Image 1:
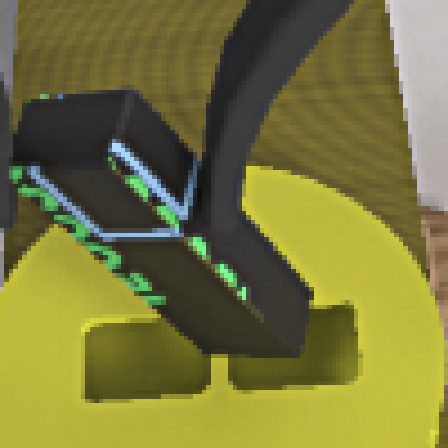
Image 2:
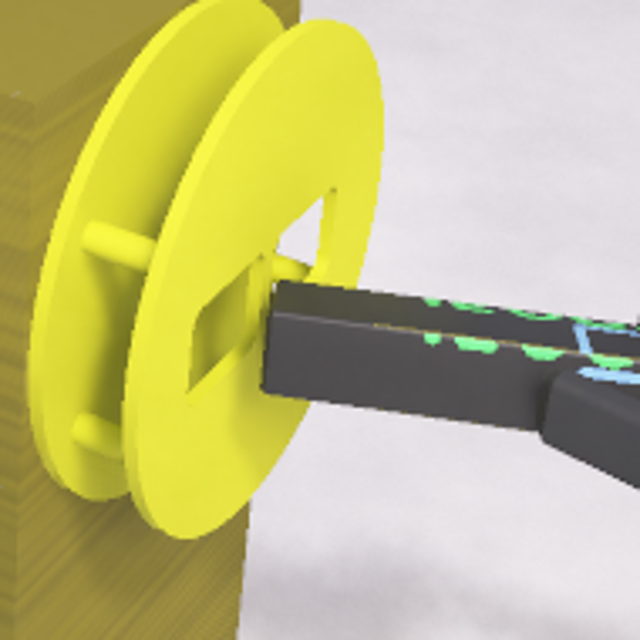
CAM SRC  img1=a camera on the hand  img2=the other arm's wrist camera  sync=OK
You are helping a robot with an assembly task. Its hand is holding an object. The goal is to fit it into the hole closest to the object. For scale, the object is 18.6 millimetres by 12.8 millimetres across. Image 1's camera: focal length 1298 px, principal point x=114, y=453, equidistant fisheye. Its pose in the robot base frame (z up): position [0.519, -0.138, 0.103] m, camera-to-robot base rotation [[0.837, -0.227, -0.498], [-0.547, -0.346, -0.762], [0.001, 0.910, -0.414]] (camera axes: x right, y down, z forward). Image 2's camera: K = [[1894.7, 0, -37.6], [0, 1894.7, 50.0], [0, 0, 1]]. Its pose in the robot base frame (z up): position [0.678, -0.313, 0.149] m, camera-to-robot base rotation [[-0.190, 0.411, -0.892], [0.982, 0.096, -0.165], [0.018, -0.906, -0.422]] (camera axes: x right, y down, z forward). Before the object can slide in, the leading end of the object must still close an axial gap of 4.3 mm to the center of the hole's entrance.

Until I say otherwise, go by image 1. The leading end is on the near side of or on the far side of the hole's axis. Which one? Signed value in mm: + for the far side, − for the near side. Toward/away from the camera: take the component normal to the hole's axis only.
2.0

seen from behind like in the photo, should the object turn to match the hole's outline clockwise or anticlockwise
anticlockwise

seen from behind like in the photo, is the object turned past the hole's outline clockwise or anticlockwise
clockwise

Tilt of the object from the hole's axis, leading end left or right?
Right

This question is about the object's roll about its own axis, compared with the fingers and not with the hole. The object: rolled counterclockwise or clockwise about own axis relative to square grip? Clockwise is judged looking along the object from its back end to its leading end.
Clockwise
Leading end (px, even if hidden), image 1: x=260, y=324
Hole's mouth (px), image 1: x=292, y=344
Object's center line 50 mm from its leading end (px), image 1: x=112, y=175
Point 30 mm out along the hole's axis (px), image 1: x=284, y=249
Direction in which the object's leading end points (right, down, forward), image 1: [0.50, 0.34, 0.79]
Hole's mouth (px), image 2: x=226, y=330
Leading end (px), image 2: x=268, y=334
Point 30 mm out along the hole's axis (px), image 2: x=418, y=401
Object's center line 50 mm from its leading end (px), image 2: x=619, y=382
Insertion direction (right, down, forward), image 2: [-0.82, -0.25, 0.51]
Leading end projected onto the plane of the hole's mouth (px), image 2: x=241, y=324
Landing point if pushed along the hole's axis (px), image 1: x=261, y=337
